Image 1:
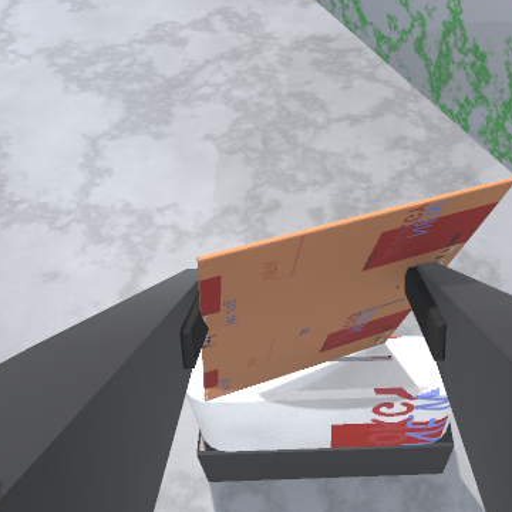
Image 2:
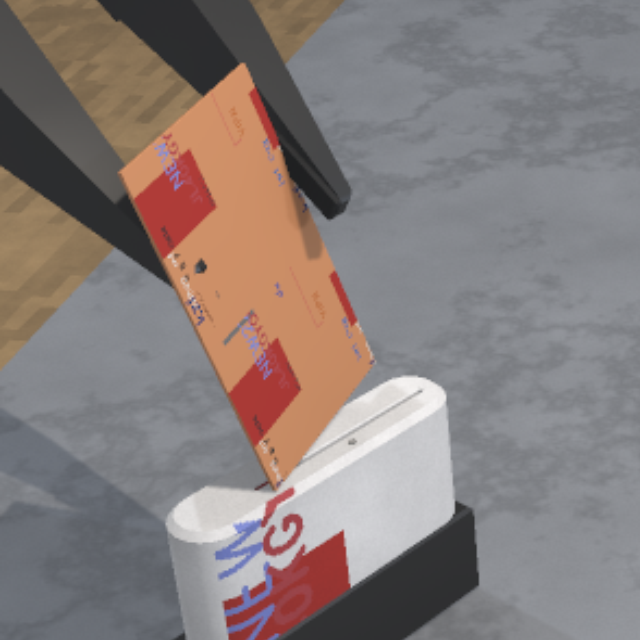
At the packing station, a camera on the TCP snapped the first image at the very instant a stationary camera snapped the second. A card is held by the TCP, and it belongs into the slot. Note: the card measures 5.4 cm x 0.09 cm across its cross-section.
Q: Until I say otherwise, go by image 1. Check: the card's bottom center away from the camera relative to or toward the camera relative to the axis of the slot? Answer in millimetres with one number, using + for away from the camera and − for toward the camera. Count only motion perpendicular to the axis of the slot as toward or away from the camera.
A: -4.4
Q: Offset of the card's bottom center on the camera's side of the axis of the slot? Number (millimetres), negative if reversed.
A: 4.4
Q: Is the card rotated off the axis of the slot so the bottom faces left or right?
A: left
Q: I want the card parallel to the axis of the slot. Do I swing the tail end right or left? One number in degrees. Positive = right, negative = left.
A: -8
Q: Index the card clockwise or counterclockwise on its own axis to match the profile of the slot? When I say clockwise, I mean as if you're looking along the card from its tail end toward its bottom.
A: clockwise
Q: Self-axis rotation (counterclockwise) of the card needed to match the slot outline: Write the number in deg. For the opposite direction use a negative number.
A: -20
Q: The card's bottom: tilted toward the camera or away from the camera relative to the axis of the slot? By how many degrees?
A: away, 14 degrees
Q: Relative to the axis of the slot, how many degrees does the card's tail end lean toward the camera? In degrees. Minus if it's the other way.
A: 14
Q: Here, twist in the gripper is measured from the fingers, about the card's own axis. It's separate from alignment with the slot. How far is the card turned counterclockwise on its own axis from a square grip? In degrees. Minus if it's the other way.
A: 19
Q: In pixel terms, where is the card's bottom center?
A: (298, 369)
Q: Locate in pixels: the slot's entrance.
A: (297, 359)
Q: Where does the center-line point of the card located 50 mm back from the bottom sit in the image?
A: (329, 302)
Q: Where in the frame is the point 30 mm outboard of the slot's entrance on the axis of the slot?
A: (293, 299)
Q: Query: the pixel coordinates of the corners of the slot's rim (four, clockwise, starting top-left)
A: (206, 360), (387, 355), (388, 359), (206, 364)
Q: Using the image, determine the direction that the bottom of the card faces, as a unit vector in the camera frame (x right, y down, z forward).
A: [-0.17, 0.42, 0.89]
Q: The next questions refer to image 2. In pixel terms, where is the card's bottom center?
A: (327, 424)
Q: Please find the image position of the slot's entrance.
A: (341, 436)
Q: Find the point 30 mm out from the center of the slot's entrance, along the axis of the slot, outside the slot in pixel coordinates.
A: (329, 331)
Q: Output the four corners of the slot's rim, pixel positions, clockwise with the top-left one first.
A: (257, 485), (416, 390), (419, 392), (260, 487)
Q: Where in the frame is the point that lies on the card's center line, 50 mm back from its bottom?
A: (247, 251)
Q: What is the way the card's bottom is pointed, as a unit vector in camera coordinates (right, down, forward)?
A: [0.28, 0.84, 0.47]
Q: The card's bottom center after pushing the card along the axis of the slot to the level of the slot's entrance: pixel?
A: (328, 431)
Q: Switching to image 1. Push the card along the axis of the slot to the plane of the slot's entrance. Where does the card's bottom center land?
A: (299, 373)
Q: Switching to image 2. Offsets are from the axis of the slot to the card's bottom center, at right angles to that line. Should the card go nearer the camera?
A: Yes
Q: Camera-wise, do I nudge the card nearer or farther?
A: nearer
